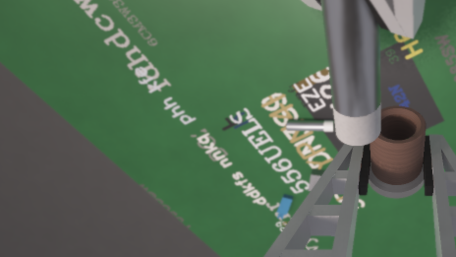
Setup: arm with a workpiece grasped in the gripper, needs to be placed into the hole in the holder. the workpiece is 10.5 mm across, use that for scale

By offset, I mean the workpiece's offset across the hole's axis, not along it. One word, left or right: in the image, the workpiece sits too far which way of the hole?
left

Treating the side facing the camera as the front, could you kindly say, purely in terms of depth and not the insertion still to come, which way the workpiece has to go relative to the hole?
Toward the back
